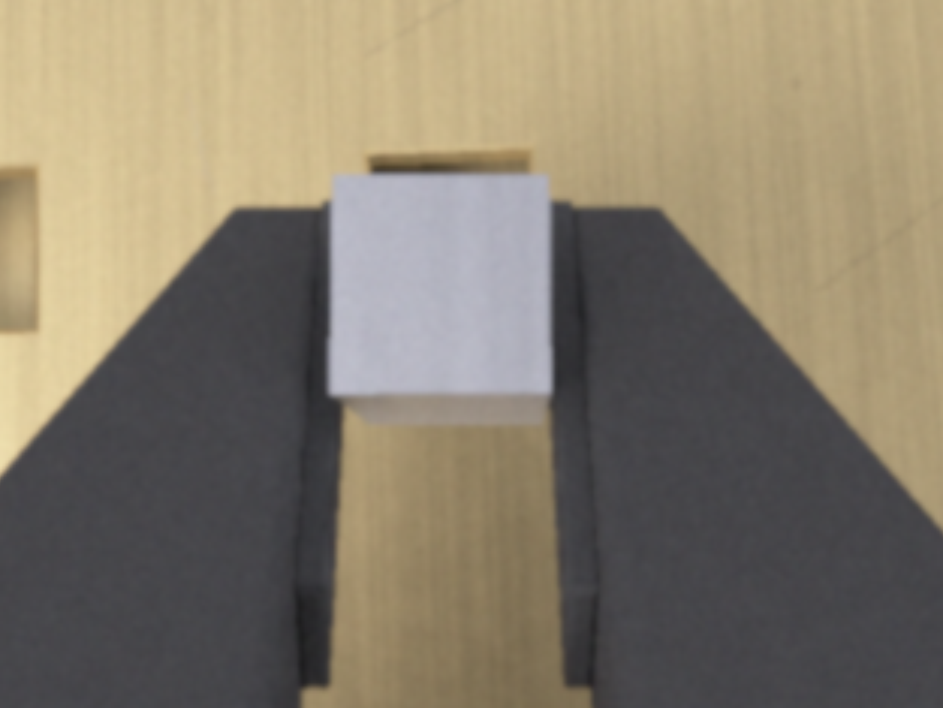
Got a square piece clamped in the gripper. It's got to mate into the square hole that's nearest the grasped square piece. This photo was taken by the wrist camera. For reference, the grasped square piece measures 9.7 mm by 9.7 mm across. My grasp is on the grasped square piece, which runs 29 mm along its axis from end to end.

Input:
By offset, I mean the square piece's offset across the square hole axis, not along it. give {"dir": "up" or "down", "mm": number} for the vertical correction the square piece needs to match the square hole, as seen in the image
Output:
{"dir": "up", "mm": 7.9}
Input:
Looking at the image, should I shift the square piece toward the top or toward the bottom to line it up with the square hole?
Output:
Shift it toward the top of the image.
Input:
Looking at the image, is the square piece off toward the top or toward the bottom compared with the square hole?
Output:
It's off toward the bottom of the image.
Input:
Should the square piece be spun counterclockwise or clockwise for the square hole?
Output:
Counterclockwise
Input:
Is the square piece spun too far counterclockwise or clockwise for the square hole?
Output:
Clockwise
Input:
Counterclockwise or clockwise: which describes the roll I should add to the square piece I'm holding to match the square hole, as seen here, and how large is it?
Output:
Counterclockwise, 2°.
